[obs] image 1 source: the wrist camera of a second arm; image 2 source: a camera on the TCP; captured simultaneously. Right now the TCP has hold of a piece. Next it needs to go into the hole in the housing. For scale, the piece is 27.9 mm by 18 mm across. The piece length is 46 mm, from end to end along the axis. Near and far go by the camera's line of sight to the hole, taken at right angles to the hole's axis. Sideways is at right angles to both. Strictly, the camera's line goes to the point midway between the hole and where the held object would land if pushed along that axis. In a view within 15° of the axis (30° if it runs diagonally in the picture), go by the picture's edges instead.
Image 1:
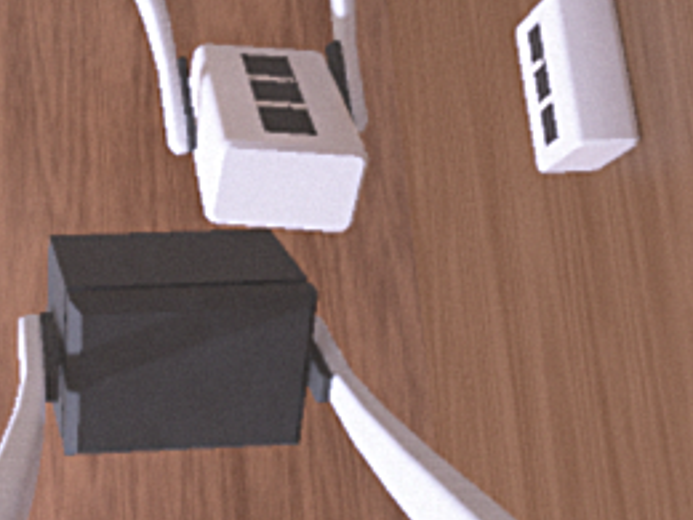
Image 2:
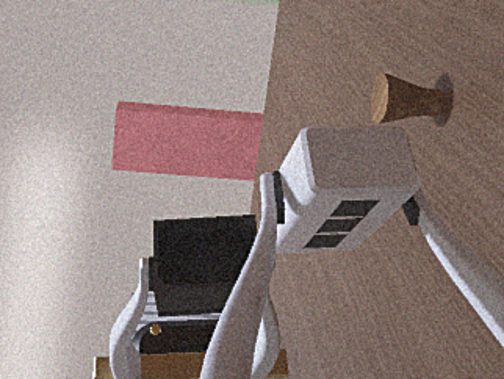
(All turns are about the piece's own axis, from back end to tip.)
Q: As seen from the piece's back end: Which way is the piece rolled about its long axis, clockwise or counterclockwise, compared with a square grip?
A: Counterclockwise
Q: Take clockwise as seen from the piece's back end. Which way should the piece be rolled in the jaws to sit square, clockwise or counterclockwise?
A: Clockwise
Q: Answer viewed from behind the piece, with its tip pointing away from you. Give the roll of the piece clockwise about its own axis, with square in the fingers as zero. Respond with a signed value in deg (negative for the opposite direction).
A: -6
